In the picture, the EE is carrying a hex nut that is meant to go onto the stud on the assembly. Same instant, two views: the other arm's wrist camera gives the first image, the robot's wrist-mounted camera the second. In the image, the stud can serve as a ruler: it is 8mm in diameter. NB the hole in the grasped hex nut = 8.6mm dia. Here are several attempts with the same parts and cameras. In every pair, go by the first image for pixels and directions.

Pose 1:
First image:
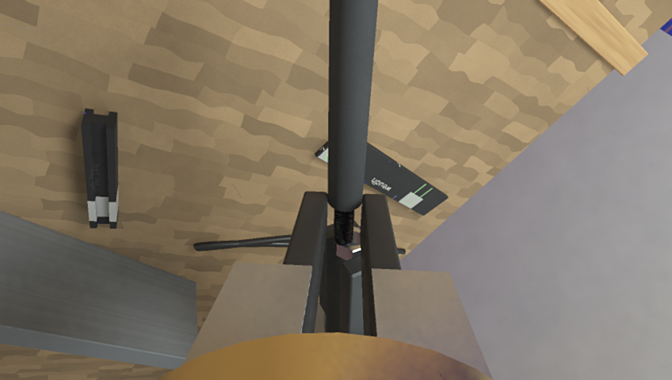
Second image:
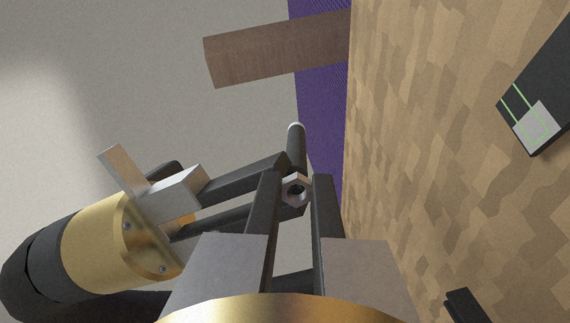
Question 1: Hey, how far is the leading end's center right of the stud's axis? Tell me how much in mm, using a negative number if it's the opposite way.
4.1

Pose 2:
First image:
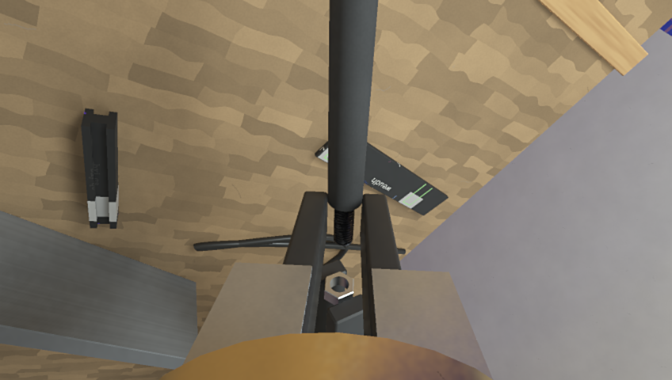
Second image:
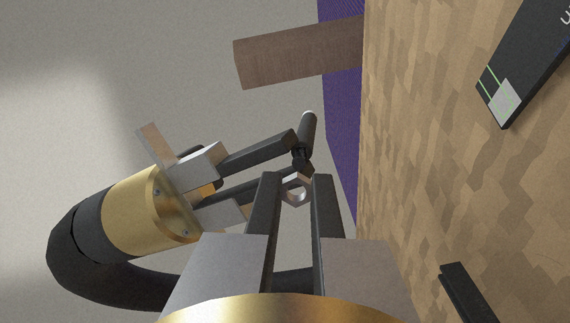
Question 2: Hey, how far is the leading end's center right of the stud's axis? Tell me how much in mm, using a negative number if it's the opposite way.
-0.8

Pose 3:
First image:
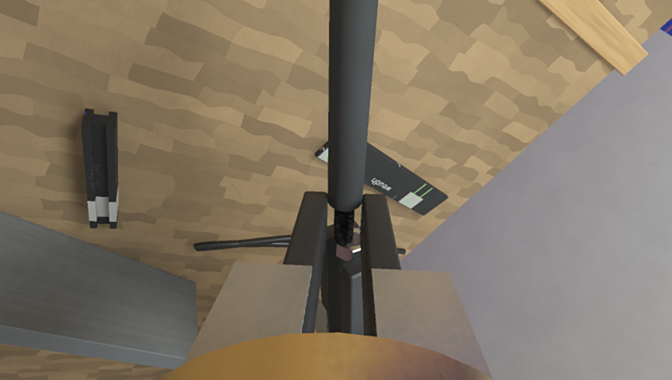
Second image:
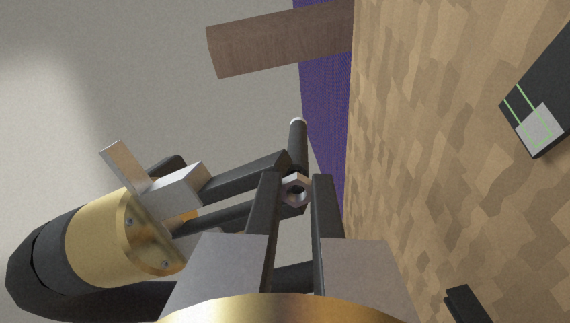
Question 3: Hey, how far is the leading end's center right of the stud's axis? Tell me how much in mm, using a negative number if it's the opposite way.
4.0

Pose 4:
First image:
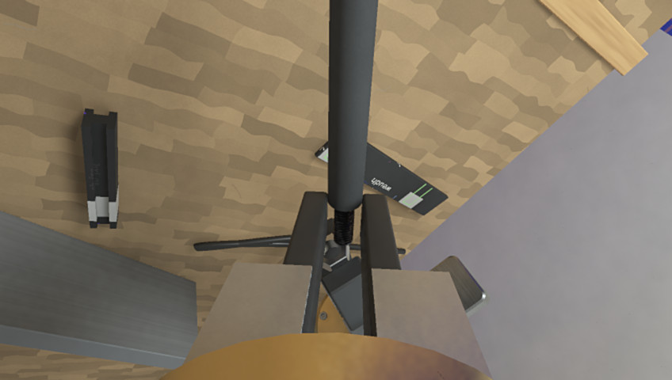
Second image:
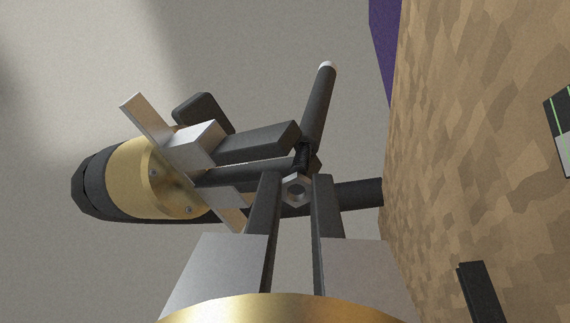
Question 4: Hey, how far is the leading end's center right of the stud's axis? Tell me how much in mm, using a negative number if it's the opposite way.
-4.9

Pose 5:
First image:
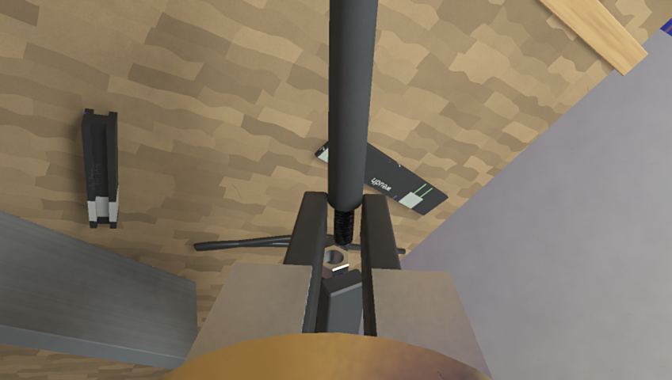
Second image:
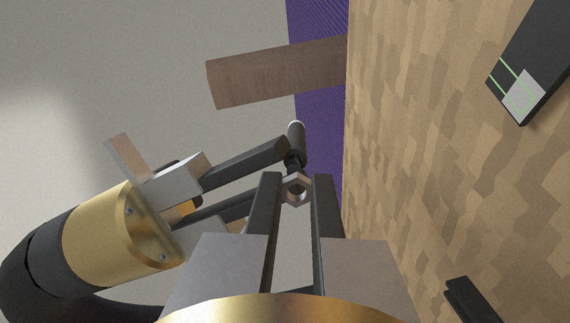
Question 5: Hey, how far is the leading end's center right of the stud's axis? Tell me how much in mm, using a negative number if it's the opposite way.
-3.7

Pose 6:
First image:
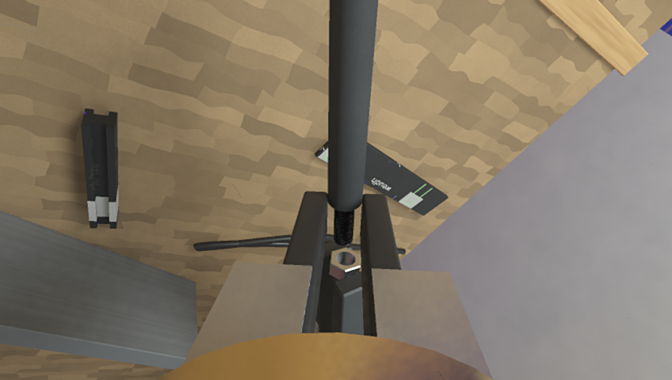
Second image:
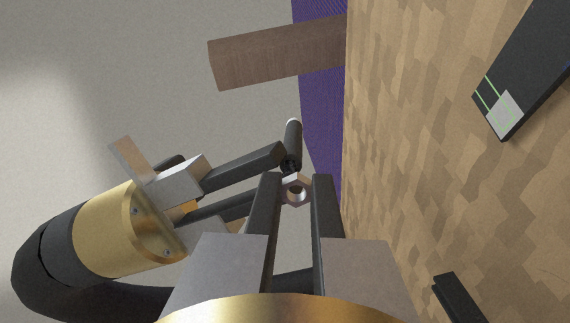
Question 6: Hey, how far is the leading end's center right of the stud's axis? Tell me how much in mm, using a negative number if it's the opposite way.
1.5
